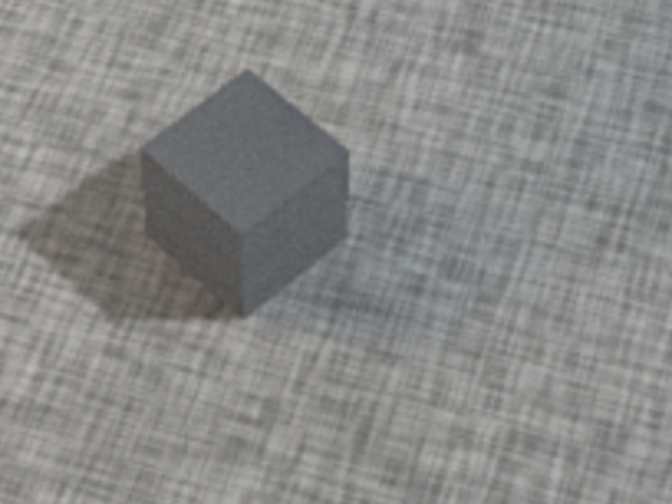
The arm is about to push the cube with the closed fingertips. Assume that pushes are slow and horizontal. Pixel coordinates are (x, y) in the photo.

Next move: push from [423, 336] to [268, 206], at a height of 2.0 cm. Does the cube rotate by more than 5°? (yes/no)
no
